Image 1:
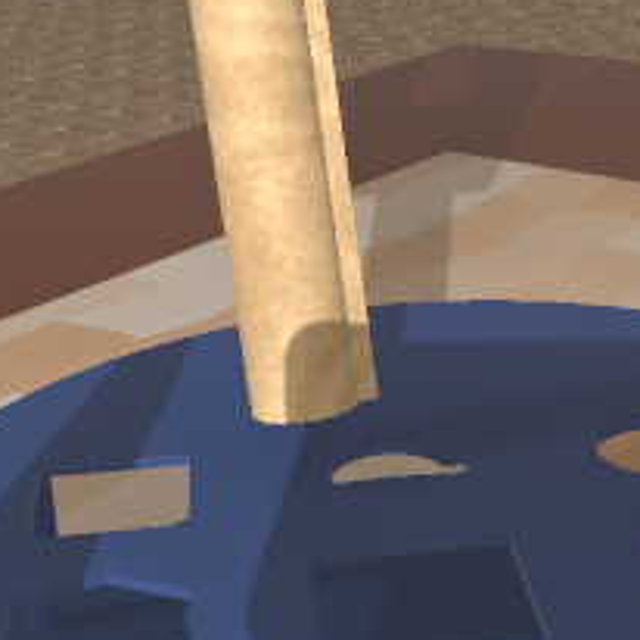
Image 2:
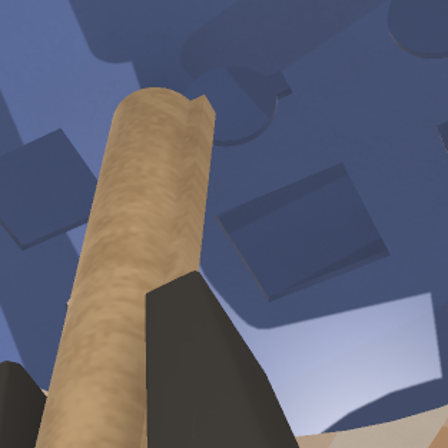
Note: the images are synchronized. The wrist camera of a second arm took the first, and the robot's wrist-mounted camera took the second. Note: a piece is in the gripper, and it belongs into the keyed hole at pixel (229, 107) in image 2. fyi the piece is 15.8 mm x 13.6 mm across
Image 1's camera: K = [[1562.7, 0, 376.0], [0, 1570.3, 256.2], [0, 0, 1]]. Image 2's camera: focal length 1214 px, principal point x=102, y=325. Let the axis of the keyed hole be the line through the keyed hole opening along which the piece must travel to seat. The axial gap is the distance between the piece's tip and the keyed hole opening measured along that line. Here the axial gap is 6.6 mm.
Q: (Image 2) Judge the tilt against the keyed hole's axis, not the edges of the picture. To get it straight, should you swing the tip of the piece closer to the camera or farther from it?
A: closer
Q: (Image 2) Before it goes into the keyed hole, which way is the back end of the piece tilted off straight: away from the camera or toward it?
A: The back end is tilted 5° toward the camera.
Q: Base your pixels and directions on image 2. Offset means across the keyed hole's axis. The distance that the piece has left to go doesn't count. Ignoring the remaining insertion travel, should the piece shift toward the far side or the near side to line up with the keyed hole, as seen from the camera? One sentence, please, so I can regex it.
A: It should shift toward the far side.
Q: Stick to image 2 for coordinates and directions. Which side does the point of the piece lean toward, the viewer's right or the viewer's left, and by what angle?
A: The viewer's right, 7°
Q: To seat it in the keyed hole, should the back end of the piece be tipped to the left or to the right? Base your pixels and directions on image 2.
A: right
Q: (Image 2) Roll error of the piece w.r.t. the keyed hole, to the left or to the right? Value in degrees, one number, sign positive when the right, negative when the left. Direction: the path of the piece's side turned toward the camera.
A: -2
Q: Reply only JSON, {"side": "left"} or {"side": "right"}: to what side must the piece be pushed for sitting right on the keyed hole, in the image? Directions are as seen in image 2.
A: {"side": "right"}
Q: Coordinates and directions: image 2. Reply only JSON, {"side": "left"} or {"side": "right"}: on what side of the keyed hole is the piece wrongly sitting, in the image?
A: {"side": "left"}
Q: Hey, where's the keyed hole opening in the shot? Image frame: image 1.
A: x=389, y=469
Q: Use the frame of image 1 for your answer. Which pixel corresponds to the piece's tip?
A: x=306, y=405
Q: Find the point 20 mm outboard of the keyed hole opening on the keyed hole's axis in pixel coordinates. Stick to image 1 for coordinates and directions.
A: x=382, y=317
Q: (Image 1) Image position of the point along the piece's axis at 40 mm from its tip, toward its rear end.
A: x=259, y=86
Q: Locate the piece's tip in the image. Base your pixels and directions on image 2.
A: x=157, y=127
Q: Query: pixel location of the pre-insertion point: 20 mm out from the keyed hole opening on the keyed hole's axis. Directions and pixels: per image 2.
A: x=239, y=187
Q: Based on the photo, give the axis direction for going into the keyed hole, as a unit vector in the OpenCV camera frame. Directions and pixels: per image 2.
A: [0.00, -0.70, 0.71]
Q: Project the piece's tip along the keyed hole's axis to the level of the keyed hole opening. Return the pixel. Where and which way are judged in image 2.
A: x=155, y=102
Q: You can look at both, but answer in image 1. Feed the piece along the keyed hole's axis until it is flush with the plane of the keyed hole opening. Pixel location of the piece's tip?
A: x=309, y=454
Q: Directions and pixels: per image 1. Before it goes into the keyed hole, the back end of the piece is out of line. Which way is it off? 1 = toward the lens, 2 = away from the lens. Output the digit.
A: 2
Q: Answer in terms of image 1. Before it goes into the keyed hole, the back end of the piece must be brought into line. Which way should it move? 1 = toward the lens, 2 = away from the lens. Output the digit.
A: 1
